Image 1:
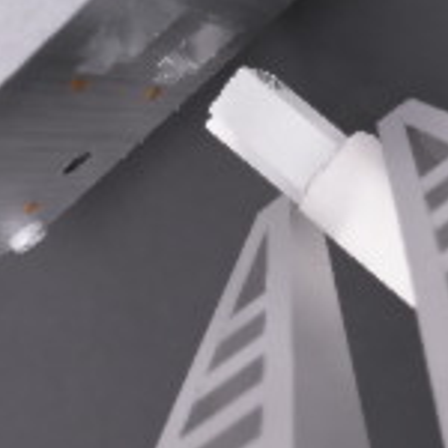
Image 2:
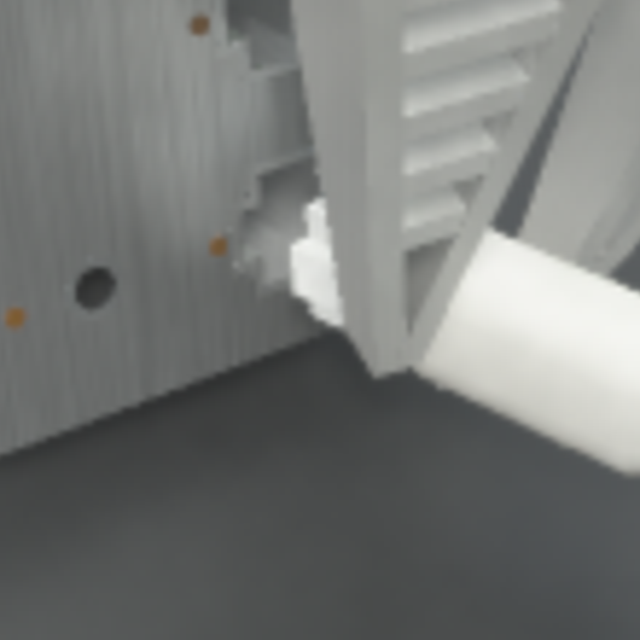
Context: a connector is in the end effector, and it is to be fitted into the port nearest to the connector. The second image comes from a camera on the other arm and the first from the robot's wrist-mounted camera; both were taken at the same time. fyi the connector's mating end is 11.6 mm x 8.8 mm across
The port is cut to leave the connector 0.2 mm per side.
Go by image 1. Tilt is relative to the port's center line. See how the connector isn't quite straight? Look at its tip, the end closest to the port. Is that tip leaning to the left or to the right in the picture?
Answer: Left
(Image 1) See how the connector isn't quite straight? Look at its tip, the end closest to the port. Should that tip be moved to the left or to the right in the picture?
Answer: Right
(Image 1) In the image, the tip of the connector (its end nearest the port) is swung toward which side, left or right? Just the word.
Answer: left
